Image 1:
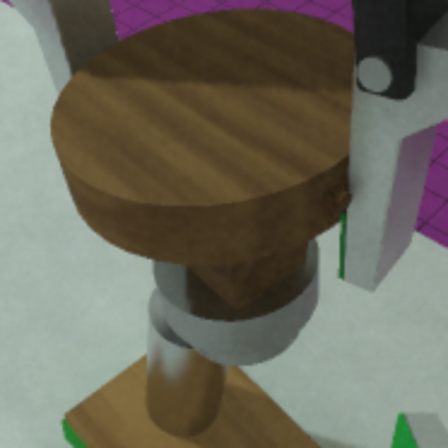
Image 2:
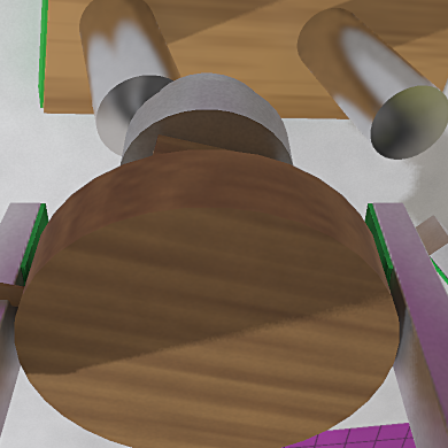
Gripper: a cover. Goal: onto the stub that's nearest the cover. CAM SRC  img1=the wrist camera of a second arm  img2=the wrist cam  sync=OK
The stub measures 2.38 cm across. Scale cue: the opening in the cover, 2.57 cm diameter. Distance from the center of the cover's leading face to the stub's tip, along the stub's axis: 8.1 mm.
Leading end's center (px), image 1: (242, 317)
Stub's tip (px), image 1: (194, 308)
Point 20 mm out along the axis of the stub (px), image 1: (200, 261)
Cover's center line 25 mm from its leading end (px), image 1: (232, 242)
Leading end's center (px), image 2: (206, 126)
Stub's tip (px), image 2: (145, 118)
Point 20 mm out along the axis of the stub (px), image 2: (160, 166)
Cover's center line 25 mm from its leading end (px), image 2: (206, 196)
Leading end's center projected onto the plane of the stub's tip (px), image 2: (198, 108)
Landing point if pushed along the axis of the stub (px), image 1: (238, 334)

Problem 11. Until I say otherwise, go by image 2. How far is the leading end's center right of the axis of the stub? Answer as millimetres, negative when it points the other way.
13

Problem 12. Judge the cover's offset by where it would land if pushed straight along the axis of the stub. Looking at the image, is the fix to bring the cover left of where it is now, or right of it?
The fix is to bring it left.

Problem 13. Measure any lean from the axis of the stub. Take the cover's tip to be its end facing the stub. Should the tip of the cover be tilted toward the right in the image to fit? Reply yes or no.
no

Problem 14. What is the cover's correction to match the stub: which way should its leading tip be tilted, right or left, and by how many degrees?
Left, 13.6 degrees
